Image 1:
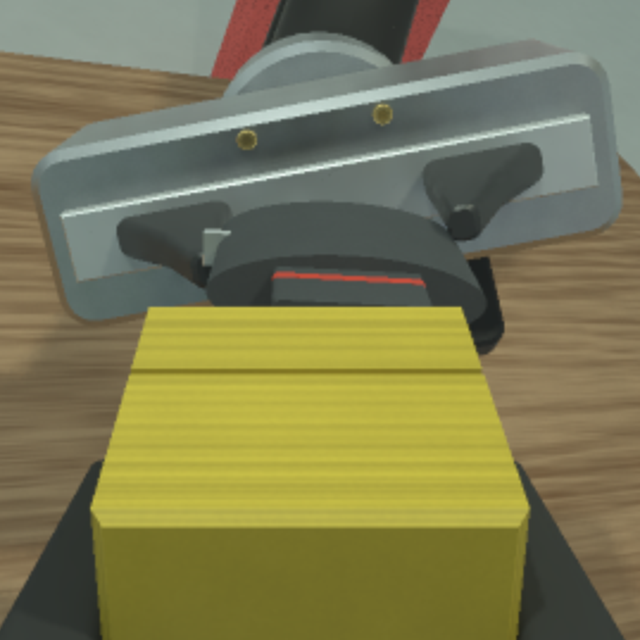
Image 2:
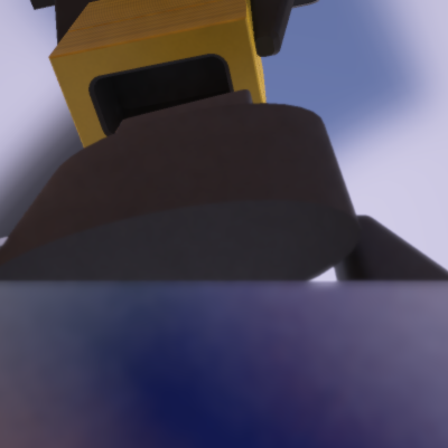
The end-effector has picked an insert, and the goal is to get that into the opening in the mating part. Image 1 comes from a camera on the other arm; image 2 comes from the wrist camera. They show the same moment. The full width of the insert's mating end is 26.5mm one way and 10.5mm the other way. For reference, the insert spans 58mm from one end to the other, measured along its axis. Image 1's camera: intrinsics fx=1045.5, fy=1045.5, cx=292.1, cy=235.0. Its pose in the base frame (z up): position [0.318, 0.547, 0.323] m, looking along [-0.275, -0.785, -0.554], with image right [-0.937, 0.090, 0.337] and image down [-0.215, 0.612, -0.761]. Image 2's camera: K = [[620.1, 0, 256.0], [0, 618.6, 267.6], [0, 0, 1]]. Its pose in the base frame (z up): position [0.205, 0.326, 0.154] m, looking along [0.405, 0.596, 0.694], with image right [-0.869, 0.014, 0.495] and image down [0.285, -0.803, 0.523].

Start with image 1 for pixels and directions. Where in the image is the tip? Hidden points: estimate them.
(350, 332)
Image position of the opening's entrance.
(304, 391)
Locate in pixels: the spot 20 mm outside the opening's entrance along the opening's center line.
(303, 329)
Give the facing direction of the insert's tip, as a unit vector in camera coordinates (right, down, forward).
[-0.01, 0.27, -0.96]
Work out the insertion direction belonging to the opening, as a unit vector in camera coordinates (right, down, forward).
[0.00, 0.37, -0.93]
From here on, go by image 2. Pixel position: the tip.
(192, 127)
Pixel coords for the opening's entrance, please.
(163, 99)
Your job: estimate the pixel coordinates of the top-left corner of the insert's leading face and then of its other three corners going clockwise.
(124, 119), (246, 88), (258, 136), (140, 164)
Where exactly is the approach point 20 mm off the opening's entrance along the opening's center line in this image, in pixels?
(154, 137)
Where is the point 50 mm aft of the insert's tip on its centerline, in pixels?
(162, 244)
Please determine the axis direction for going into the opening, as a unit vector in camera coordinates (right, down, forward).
[-0.03, -0.60, 0.80]
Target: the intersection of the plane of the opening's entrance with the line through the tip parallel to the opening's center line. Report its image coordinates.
(196, 92)
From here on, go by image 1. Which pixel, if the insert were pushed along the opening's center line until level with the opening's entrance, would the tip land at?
(357, 391)
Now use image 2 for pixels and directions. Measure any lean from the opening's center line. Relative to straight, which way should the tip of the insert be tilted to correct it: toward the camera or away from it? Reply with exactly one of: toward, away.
toward
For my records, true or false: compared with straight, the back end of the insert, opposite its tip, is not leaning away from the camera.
True
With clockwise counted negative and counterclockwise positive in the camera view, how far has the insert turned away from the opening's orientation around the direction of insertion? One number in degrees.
+3°
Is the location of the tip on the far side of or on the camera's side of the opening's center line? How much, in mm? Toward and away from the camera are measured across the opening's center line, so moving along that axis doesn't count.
camera's side, 3.3 mm
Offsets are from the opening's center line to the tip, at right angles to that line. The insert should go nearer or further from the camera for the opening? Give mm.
Further, 3.3 mm.
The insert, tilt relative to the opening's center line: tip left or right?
right
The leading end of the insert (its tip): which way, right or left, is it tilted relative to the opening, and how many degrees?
Right, 2°
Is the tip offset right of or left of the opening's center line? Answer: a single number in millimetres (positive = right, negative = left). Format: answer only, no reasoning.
7.0
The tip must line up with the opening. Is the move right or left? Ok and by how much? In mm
left, 7.0 mm
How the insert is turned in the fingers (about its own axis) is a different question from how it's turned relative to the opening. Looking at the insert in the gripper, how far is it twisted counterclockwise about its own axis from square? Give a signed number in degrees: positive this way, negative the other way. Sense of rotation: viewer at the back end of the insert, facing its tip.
14
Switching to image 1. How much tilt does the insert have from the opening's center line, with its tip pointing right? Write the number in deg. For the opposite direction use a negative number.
0
